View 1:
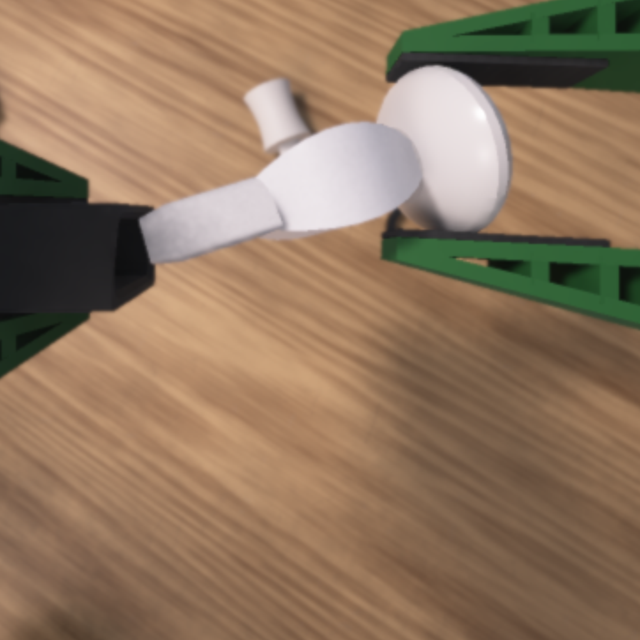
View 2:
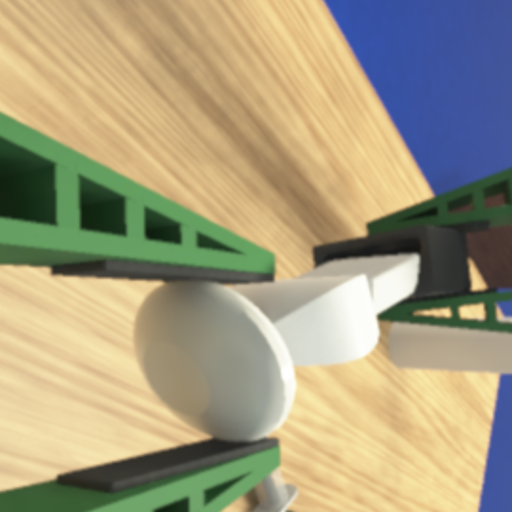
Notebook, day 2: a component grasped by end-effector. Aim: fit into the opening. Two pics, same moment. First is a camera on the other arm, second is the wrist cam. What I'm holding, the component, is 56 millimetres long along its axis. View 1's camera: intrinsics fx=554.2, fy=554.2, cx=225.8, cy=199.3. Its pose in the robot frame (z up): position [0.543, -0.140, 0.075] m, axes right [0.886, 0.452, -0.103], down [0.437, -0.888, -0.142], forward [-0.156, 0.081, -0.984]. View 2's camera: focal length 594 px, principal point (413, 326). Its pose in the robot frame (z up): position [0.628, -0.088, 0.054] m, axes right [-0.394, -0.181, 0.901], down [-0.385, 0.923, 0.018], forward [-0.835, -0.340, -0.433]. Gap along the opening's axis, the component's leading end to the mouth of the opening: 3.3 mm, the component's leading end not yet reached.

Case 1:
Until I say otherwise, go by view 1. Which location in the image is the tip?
(148, 243)
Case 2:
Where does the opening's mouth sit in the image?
(136, 250)
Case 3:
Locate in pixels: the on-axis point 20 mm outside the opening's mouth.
(254, 249)
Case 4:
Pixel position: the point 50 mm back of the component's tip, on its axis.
(435, 154)
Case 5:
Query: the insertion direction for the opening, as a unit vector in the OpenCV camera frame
[-1.00, 0.01, 0.06]
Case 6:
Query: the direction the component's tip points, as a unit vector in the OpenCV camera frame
[-0.95, 0.29, -0.11]
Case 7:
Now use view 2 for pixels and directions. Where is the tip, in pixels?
(384, 271)
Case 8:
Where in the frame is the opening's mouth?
(369, 268)
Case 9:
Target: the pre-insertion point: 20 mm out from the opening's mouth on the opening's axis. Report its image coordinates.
(318, 268)
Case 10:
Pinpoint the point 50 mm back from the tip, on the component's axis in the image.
(207, 362)
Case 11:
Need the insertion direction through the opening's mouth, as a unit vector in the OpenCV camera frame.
[0.47, -0.08, 0.88]
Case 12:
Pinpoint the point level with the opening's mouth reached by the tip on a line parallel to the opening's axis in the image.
(392, 271)
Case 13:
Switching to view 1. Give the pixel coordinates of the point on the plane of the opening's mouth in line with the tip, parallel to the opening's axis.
(128, 243)
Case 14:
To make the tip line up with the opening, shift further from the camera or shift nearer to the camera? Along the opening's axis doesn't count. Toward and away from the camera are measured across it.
further
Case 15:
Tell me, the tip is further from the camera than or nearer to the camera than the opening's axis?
nearer
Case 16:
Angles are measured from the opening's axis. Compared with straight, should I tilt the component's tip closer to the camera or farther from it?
Farther from the camera.
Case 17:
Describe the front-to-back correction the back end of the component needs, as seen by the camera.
Leaning toward the camera
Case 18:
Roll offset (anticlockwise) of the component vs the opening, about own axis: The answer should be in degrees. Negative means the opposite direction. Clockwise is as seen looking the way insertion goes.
-4
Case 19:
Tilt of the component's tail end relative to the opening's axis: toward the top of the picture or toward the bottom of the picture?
up
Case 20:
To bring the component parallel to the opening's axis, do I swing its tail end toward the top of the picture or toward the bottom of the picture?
down
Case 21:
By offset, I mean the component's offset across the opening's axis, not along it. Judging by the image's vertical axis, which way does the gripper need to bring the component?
Down
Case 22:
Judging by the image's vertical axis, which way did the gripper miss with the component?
Up
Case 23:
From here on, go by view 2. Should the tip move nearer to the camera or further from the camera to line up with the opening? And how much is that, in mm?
further, 6 mm
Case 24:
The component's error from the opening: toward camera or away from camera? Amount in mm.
Toward camera, 6 mm.
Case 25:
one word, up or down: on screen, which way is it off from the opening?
down
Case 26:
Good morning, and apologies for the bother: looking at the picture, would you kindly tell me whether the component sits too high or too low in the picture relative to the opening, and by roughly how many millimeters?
Too low, by 1 mm
